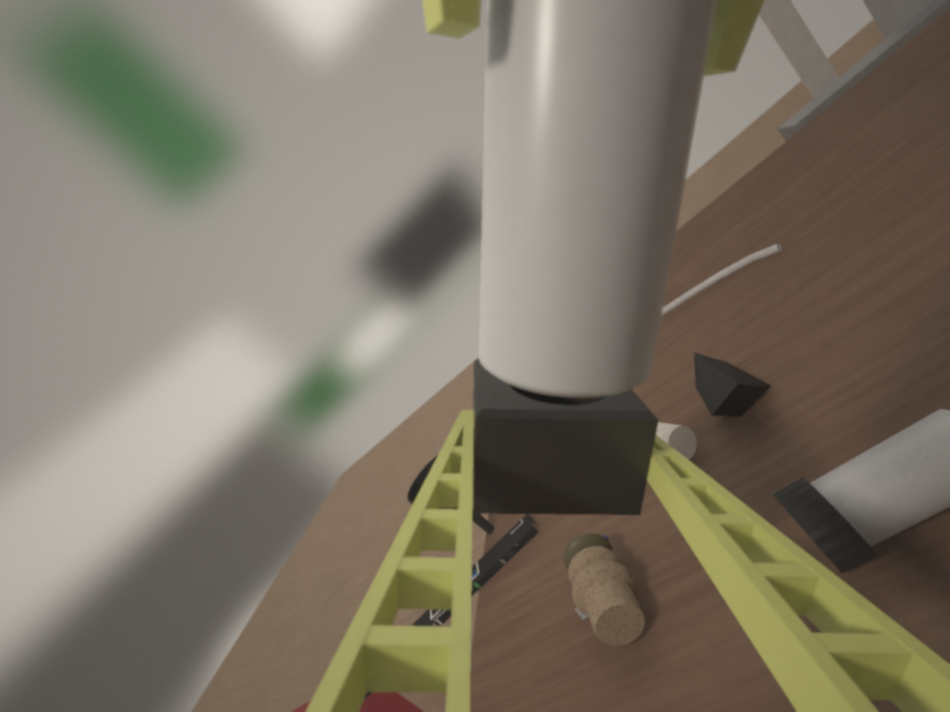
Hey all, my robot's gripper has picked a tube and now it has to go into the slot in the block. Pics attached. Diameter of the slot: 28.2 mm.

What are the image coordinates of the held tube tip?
[561, 364]
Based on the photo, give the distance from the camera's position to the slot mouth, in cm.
12.1 cm
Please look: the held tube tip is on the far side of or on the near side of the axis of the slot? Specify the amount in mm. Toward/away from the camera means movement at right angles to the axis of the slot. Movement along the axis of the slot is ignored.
52.0 mm to the near side
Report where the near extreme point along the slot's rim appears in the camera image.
[555, 404]
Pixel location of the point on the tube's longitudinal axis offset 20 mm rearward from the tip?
[575, 222]
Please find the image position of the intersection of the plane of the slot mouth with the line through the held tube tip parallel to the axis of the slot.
[548, 504]
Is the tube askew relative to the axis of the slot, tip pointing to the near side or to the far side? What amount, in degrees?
0°
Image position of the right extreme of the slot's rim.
[609, 388]
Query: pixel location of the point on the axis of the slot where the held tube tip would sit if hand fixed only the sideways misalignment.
[566, 294]
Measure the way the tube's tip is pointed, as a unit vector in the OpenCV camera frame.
[-0.02, 0.94, 0.34]
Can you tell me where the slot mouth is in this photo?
[557, 382]
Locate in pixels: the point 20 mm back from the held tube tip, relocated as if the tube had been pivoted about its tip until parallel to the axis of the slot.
[575, 222]
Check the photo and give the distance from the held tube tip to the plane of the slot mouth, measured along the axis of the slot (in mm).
25.1
